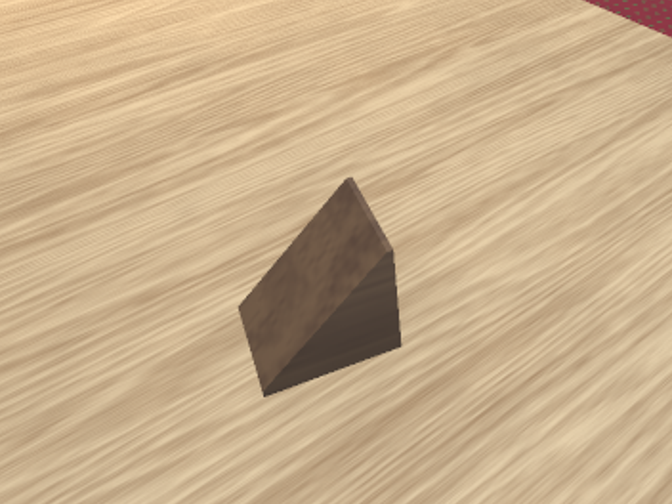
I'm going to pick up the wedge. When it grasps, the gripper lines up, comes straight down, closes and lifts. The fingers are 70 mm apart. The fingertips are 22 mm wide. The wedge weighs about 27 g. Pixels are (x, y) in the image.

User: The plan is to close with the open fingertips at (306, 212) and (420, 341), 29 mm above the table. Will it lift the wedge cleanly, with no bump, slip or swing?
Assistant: Yes.
